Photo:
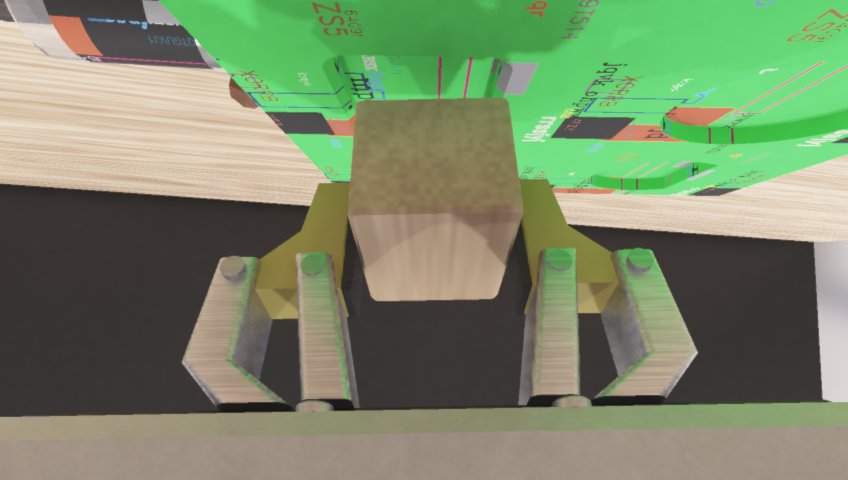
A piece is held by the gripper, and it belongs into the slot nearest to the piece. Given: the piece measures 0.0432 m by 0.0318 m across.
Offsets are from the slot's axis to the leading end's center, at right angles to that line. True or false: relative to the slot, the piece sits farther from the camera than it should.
False

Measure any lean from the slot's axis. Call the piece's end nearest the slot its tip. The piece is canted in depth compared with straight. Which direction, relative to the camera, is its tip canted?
Away from the camera

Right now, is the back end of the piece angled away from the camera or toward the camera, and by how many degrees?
Toward the camera, 23 degrees

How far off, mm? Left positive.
-3.4 mm

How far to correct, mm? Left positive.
3.4 mm

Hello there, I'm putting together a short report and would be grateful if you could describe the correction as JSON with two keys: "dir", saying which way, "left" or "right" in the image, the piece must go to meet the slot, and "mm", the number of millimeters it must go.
{"dir": "left", "mm": 3.4}

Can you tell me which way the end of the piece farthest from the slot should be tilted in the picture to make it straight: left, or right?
Left

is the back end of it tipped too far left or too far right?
right
